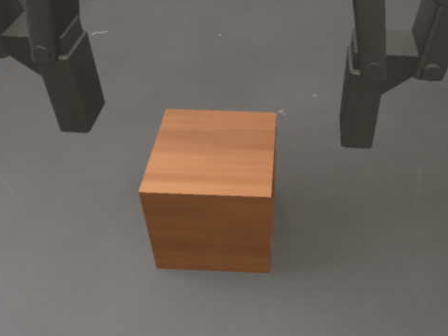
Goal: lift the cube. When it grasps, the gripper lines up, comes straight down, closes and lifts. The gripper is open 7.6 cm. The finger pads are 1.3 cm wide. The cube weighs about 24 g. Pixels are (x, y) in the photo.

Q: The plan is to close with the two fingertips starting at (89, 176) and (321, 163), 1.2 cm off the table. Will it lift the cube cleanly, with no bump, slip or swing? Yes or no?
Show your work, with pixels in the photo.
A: Way in: clear.
The fingers overlap it by 2.2 cm from their tips.
Width at the pads: 3.4 cm
Once gripped, the pads press on it head-on.
Weight: about 24 g
Center of mass: (217, 189), 1.5 cm horizontally from the middle of where it's gripped
The pads can hold that.
Answer: Yes
